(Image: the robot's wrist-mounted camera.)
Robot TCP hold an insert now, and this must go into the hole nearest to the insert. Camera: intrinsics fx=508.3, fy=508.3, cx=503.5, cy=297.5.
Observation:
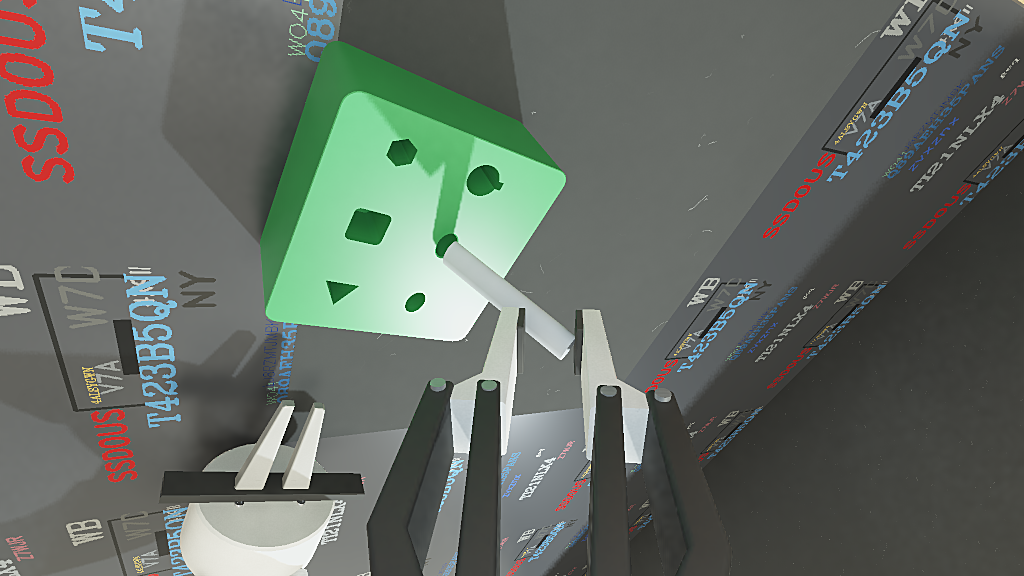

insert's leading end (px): (450, 252)
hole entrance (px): (446, 246)
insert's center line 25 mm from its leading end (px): (494, 288)
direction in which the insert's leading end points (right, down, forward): [-0.74, -0.60, 0.29]
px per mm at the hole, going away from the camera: 1.8
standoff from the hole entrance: 4.8 mm
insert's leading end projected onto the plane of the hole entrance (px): (447, 246)
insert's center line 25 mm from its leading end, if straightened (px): (468, 292)
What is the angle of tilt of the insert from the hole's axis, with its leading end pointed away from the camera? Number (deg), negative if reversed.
-21
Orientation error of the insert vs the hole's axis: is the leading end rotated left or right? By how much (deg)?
24 deg left
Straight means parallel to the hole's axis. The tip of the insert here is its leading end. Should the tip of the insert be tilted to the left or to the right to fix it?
The tip should be tilted to the right.
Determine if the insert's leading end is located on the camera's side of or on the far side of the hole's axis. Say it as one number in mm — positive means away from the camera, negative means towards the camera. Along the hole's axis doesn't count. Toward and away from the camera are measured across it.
0.1
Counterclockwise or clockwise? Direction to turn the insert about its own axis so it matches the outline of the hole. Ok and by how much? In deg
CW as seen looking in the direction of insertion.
8 deg clockwise
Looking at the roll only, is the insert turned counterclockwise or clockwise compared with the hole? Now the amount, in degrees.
8 deg counterclockwise
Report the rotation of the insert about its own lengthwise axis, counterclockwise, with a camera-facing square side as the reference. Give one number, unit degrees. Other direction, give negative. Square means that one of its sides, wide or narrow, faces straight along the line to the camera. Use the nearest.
36
